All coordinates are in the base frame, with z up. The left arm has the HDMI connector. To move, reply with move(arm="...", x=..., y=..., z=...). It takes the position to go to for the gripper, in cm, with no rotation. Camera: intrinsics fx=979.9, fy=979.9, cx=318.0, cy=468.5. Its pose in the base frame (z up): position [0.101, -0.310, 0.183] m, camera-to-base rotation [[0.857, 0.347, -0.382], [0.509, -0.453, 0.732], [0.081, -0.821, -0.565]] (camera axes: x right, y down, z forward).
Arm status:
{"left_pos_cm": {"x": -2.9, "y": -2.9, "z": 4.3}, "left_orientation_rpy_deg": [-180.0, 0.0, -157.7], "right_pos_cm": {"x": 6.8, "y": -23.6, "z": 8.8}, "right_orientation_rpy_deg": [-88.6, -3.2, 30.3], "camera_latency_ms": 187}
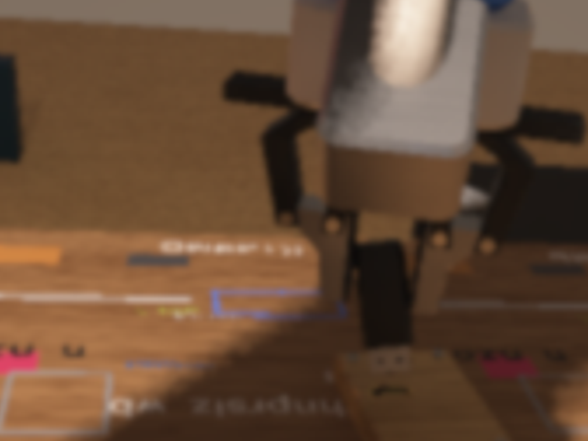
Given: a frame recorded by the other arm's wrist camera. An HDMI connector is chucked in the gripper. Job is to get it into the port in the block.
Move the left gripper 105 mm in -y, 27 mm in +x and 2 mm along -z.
move(arm="left", x=-0.2, y=-13.4, z=4.1)
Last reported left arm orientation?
[-180.0, 0.0, -157.7]
